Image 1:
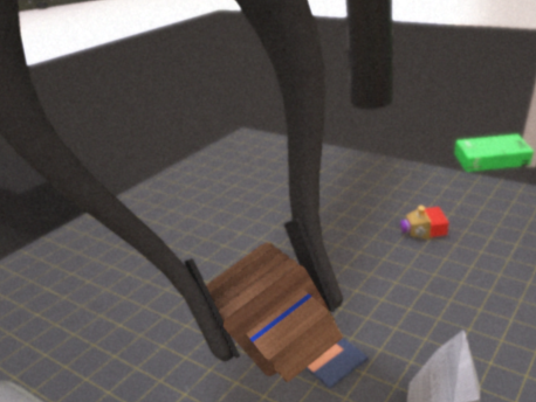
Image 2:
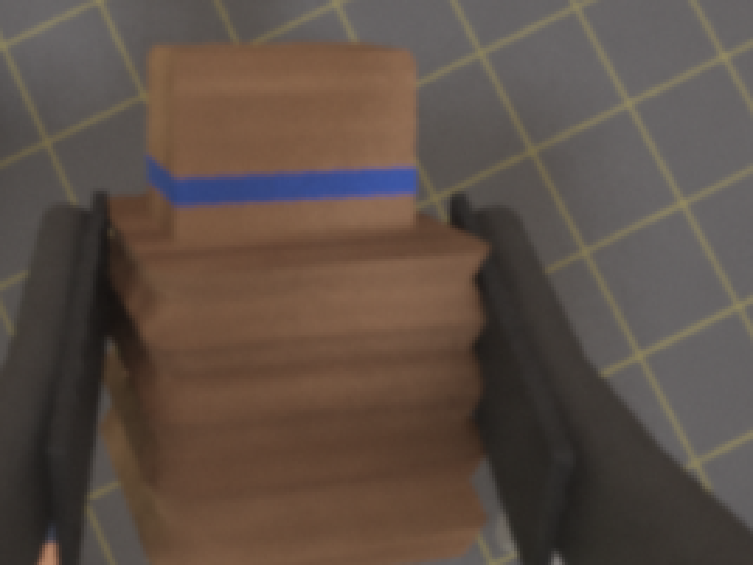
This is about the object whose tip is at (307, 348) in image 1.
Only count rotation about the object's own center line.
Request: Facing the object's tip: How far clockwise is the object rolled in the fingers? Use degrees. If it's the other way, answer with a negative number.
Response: -15

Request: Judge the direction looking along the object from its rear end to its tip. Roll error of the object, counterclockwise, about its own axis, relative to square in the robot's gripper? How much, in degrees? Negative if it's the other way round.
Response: -15
